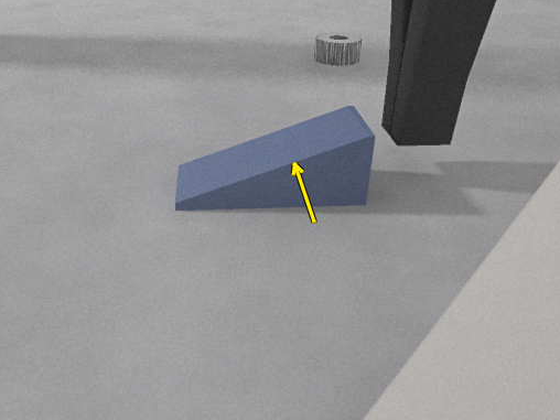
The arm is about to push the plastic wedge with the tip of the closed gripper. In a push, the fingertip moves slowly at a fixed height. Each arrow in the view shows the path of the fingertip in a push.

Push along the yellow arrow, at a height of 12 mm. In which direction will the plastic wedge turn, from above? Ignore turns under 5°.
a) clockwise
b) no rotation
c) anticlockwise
b
